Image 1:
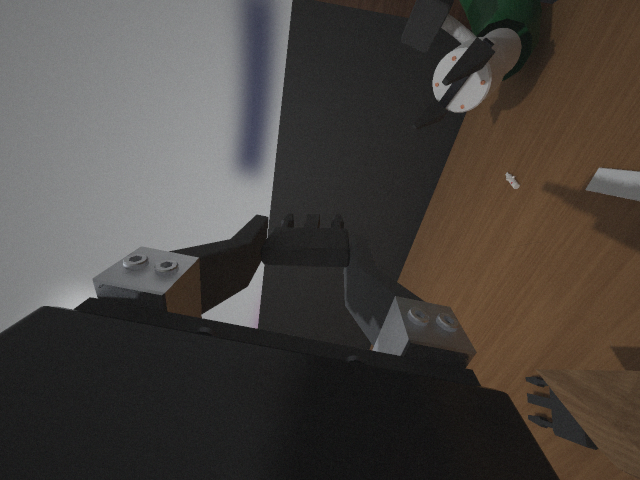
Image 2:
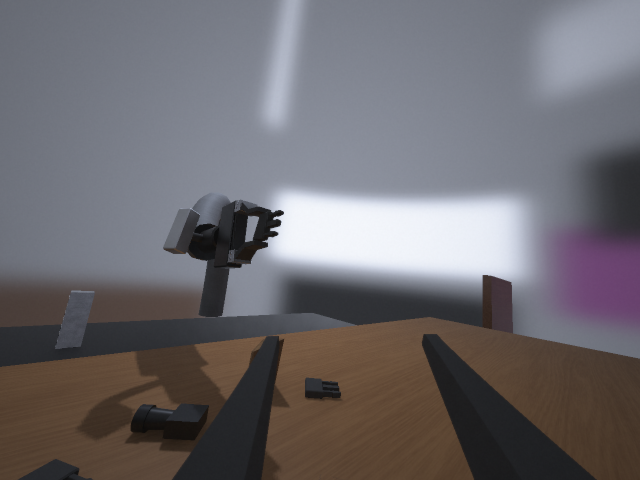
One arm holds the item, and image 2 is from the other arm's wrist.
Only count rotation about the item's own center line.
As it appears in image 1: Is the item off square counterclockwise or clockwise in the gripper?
Counterclockwise

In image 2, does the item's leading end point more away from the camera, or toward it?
Toward

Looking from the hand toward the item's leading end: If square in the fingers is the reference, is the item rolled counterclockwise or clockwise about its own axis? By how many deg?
Counterclockwise, 11 deg

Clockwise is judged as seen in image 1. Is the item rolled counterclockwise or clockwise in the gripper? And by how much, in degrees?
Counterclockwise, 11 deg

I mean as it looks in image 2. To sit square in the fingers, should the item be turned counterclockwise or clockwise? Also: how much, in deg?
Counterclockwise, 11 deg
